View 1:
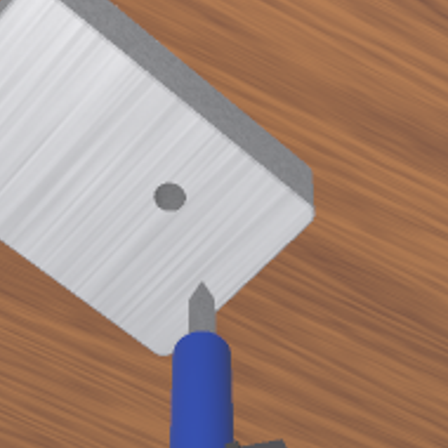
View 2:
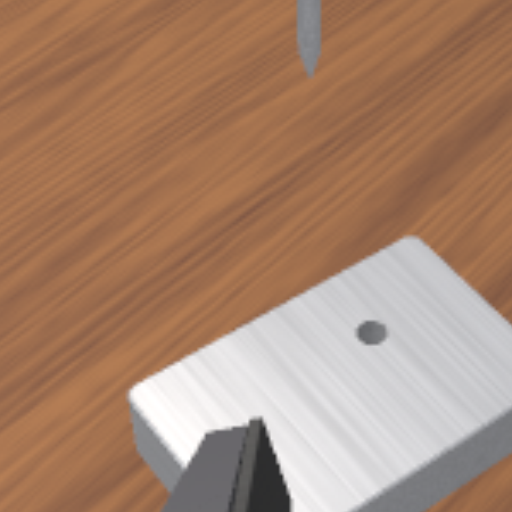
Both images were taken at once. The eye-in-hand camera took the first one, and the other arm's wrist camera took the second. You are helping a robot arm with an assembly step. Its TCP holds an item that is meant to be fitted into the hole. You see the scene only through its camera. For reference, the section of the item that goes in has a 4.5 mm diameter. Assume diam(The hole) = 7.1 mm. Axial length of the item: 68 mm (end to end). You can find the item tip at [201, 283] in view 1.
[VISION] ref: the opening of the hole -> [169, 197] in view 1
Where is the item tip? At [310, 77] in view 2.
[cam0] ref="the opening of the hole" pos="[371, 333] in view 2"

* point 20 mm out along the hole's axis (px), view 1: [164, 242]
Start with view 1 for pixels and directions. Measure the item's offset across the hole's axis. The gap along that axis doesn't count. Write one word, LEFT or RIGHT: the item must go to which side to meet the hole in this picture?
LEFT
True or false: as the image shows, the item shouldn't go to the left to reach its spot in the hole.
False
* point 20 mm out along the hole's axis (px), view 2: [375, 274]
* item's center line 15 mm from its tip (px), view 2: [308, 13]
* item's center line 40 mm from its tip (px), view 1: [201, 414]
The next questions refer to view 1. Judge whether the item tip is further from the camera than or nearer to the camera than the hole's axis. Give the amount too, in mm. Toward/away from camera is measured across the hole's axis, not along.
nearer, 17.6 mm
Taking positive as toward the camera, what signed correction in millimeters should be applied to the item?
-17.6 mm
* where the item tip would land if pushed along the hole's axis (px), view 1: [214, 128]
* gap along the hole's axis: 63.6 mm
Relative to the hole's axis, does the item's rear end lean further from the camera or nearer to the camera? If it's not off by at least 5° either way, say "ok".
ok
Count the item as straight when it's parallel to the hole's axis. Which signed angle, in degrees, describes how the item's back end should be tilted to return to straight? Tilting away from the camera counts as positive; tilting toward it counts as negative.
+2°
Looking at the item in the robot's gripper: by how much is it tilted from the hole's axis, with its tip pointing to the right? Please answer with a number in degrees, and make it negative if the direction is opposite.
-2
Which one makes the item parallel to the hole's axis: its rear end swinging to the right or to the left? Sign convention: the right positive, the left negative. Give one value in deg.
-2
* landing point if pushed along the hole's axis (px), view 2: [309, 288]
